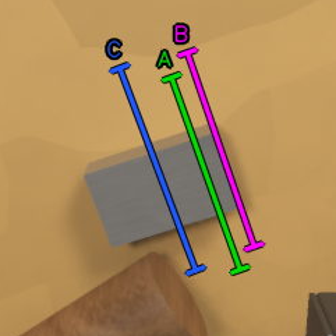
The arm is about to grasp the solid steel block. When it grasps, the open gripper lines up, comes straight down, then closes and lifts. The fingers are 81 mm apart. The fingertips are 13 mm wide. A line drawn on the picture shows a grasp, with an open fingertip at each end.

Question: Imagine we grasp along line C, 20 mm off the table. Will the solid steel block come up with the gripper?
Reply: No.
